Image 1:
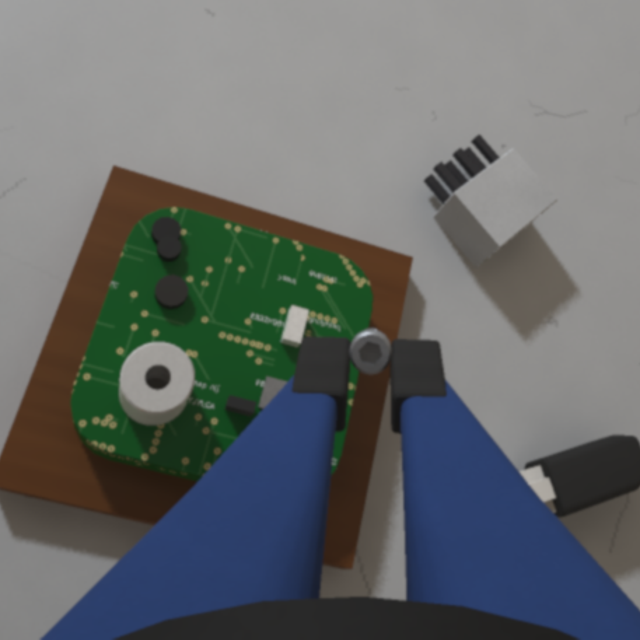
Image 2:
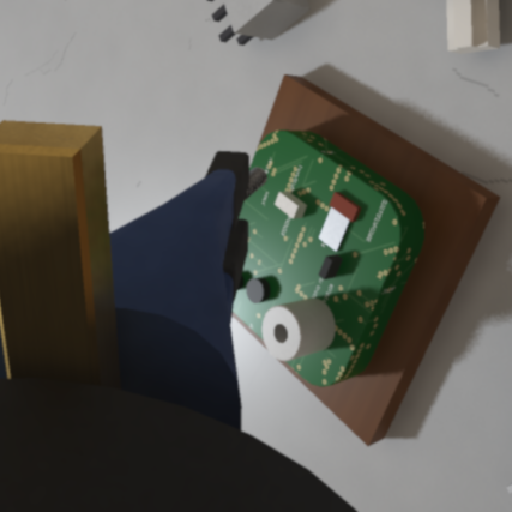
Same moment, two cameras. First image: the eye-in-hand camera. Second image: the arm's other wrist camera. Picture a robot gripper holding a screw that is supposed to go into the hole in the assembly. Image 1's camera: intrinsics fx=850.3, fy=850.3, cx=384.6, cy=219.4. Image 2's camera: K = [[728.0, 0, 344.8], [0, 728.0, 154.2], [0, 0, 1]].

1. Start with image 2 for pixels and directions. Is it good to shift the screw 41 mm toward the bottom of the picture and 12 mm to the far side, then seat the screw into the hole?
Not yet. Swing the screw's back end 23 degrees toward the top of the picture and 13 degrees to the far side, pivoting on its tip. Then make that move, and slide it straight in.
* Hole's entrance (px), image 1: (158, 377)
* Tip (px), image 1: (371, 339)
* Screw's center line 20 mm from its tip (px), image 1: (370, 351)
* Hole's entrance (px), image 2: (280, 333)
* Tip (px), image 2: (258, 176)
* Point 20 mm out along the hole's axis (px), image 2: (224, 348)
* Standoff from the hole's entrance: 12 mm
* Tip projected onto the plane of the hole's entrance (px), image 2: (291, 175)
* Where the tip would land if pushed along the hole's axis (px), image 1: (356, 353)
